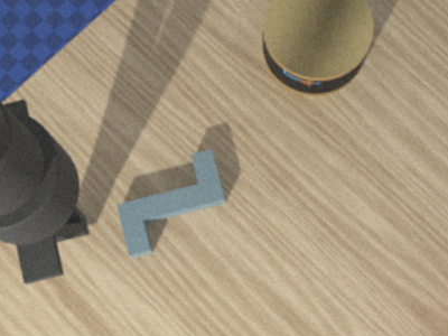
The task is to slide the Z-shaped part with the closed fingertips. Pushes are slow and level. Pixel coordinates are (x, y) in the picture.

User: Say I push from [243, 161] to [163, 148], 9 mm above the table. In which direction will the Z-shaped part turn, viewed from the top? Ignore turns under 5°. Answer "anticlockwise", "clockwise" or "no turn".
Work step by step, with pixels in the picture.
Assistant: In the picture, it goes mostly left.
The center of mass is at [171, 204].
The push's line passes above the center of mass.
Pushing left, above the center of mass, turns it counterclockwise.
Answer: anticlockwise
